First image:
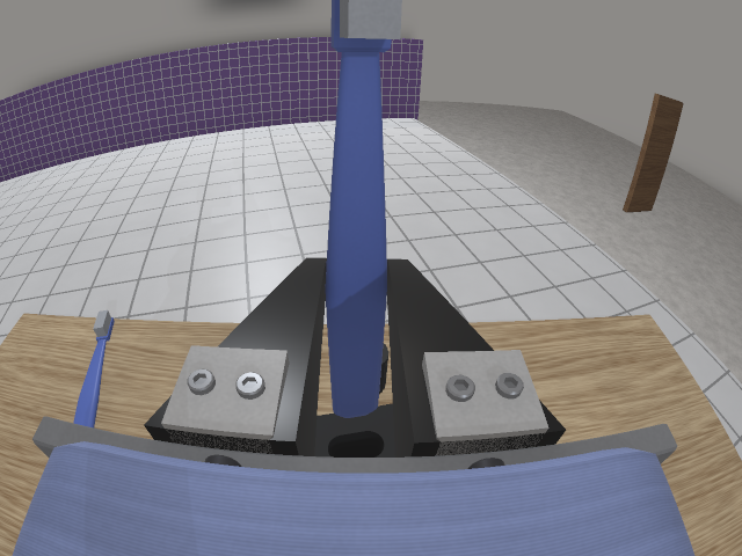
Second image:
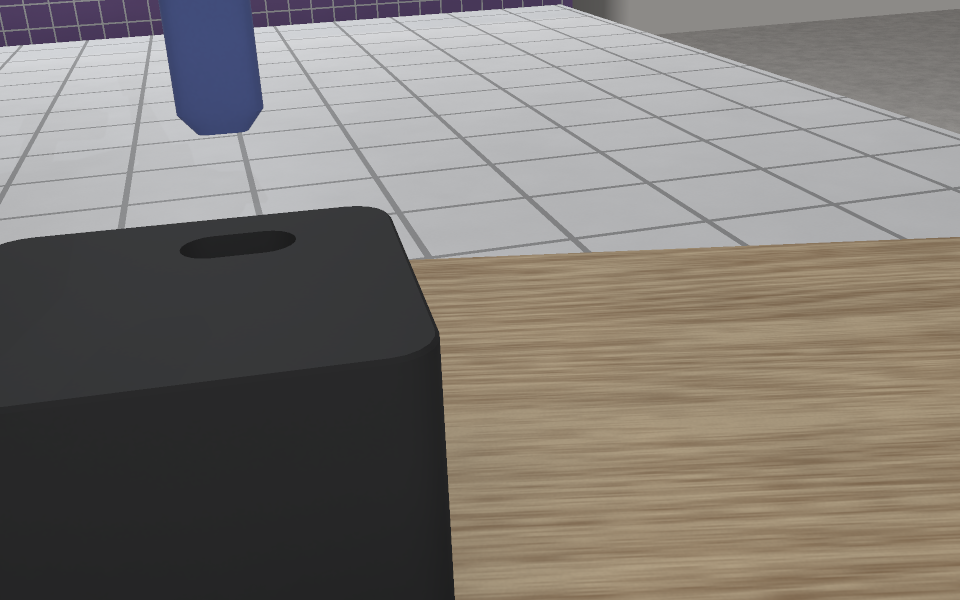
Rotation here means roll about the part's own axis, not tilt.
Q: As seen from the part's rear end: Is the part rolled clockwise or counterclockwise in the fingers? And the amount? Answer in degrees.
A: counterclockwise, 12.1 degrees
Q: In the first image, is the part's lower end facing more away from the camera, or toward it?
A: away
